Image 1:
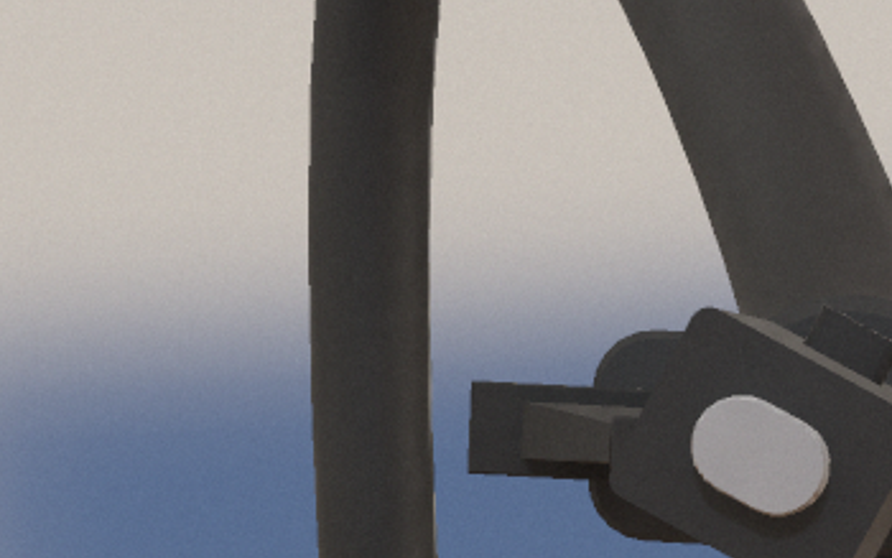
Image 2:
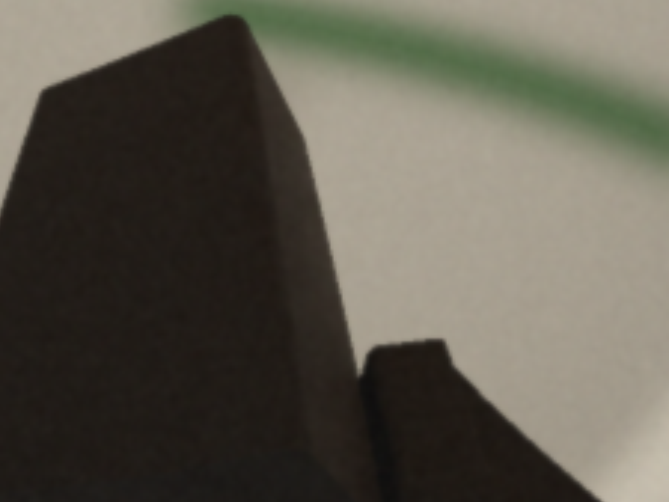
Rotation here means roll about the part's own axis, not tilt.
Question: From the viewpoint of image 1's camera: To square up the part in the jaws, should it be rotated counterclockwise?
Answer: Yes

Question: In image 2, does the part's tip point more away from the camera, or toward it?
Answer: Away

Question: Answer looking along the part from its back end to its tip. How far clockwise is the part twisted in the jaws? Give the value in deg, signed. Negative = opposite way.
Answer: -25.3

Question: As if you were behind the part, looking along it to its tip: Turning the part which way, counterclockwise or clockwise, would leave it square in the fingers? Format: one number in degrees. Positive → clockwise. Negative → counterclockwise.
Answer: 25.3

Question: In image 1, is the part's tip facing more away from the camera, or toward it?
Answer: Toward
